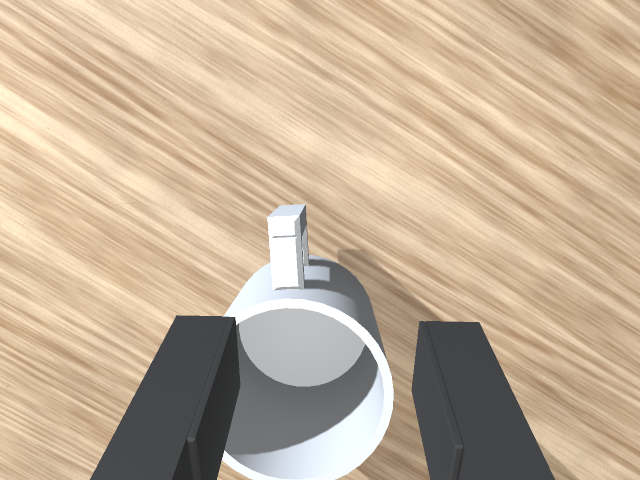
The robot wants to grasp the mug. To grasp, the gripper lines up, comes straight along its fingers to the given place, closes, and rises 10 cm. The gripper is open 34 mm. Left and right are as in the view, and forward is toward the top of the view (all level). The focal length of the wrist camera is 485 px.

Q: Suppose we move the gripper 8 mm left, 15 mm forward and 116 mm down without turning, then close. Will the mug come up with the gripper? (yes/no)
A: yes

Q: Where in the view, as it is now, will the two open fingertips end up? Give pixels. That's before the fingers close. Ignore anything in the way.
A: (270, 210) and (350, 212)

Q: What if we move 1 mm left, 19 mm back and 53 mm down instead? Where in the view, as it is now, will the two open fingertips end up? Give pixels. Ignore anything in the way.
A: (269, 343) and (379, 346)

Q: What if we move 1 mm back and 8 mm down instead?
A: (245, 341) and (408, 345)
